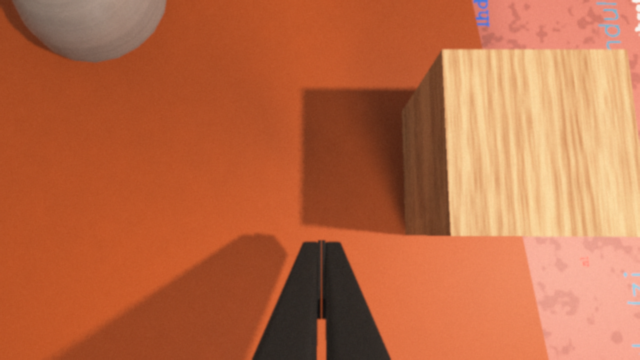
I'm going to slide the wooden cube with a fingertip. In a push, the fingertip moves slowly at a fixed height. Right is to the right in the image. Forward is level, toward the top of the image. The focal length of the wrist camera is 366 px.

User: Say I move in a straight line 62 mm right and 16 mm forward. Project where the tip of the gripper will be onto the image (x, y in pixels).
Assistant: (493, 204)

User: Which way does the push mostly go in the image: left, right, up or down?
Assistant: right

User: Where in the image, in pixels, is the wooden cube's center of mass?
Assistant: (496, 159)

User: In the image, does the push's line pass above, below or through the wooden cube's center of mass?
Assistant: Below it

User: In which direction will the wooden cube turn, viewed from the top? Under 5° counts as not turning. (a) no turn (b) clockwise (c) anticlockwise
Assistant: c
